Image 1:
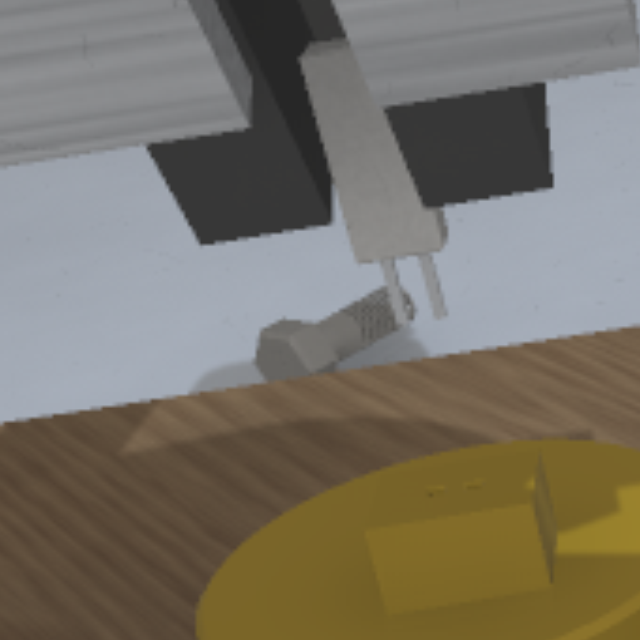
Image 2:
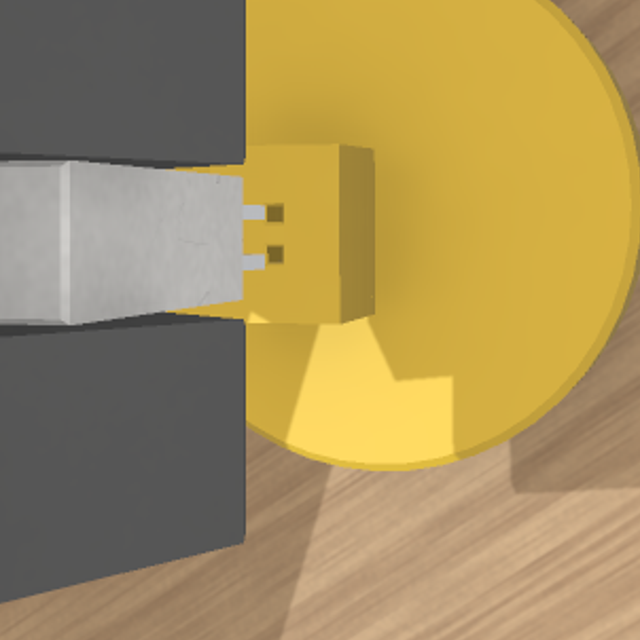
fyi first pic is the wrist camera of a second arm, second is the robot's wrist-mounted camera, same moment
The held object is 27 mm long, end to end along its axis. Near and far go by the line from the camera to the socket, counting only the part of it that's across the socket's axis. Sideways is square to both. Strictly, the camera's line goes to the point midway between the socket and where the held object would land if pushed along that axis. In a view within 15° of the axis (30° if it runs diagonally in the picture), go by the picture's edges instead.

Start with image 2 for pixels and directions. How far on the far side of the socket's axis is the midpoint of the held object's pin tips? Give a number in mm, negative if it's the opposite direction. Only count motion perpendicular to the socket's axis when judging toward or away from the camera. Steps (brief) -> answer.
Image 2: tip at (257, 237), socket at (274, 234)
Image 1: tip at (422, 320), socket at (454, 488)
Let g be the gap along the axis, d the offset away from image 2's camera, and s the offset downward in image 2
s ≈ 0.1 mm
In image 2 it looks 1.2 mm out along the axis: 0.41 g + 0.91 d = 1.2
In image 1 it looks 16.3 mm out along the axis: 0.91 g - 0.41 d - 0.05 s = 16.3
Solving: g = 15.4 mm, d = -5.6 mm
Answer: -5.6

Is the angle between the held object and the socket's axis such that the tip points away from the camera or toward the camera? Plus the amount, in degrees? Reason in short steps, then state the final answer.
Tip at (257, 237)
20 mm back along its center line: (105, 240)
If it were straight, that would be at (99, 248)
The difference has a component of 5.7 px toward the camera
At about 16.48 px/mm, that's 5.7 / 16.48 = 0.3 mm
Its rear end leans asin(0.3 / 20) = 1° that way, so its tip points away from the camera
Answer: away, 1°

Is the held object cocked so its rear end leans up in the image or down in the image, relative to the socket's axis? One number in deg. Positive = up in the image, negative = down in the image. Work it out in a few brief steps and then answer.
Tip at (257, 237)
20 mm back along its center line: (105, 240)
If it were straight, that would be at (99, 248)
The difference has a component of 7.2 px up in the image
At about 18.27 px/mm, that's 7.2 / 18.27 = 0.4 mm
Its rear end leans asin(0.4 / 20) = 1° that way, so its tip points down in the image
Answer: 1

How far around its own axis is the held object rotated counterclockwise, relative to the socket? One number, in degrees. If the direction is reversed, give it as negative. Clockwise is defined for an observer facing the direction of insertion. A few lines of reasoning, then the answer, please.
Across its tip, its midline runs from (257, 268) to (257, 205)
Matched to the socket, that would run from (257, 268) to (257, 205)
So it's rolled about 0°
Answer: 0
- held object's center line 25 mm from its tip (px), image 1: (354, 65)
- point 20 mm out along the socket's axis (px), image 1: (406, 296)
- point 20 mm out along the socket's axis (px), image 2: (153, 242)
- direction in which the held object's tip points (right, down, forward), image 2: [0.20, 0.00, 0.98]
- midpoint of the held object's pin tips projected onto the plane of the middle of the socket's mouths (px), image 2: (335, 231)
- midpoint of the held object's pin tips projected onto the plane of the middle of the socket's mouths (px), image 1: (457, 463)

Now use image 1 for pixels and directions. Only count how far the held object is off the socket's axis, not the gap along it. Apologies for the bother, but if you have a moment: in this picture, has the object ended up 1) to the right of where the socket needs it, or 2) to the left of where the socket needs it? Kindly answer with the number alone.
1

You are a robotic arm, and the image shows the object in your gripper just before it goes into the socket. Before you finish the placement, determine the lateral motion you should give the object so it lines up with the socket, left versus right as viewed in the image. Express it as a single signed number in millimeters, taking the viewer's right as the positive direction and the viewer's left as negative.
-0.8 mm
